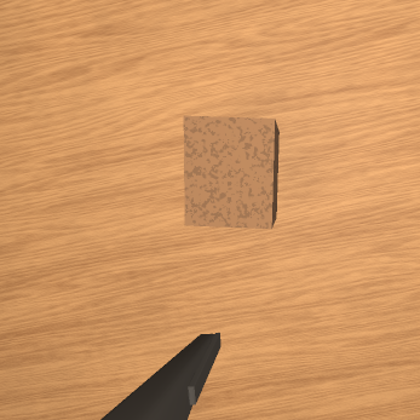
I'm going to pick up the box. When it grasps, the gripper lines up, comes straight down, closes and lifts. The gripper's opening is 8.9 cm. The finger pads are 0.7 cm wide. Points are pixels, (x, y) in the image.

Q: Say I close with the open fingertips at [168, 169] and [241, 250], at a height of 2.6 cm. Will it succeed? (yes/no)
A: no
